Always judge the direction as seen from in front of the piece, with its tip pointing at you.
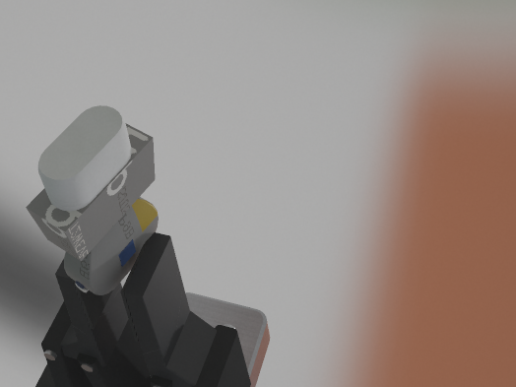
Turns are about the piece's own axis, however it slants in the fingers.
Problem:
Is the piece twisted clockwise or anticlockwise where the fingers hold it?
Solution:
Clockwise

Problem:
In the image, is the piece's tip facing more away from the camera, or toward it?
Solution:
Toward

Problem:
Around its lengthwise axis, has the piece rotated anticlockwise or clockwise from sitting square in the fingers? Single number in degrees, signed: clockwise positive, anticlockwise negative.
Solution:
17.1
